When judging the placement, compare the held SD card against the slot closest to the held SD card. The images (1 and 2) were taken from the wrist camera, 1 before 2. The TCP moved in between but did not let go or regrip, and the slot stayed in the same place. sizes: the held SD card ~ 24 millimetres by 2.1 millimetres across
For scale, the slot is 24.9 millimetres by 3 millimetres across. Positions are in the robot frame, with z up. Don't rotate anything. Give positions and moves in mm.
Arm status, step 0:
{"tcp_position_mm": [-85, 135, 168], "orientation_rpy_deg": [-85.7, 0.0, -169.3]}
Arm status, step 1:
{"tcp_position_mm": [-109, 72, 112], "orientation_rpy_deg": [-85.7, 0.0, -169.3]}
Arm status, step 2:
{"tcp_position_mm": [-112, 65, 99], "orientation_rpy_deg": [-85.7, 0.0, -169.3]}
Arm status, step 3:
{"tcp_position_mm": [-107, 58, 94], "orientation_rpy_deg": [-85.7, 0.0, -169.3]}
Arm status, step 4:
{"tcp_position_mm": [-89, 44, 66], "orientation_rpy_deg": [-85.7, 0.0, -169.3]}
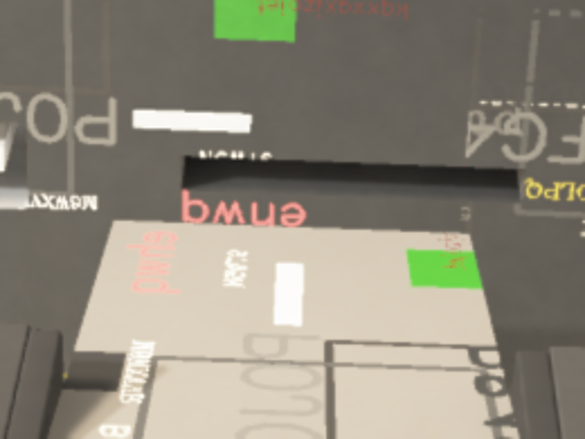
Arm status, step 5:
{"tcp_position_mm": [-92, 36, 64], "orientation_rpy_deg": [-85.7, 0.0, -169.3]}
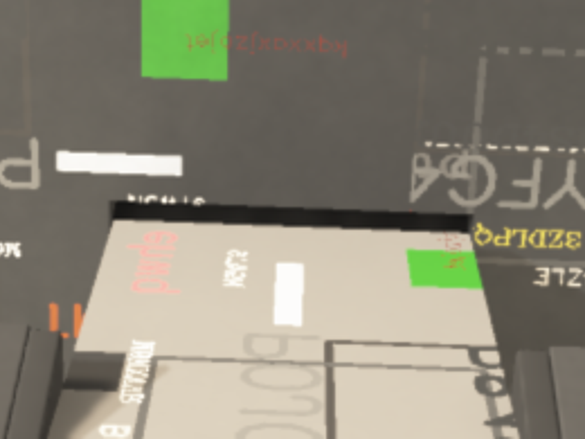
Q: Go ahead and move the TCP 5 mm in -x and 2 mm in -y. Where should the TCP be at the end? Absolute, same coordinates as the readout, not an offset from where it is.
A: [-97, 34, 64]
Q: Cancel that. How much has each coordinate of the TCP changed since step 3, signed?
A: [15, -22, -30]
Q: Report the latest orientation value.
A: [-85.7, 0.0, -169.3]
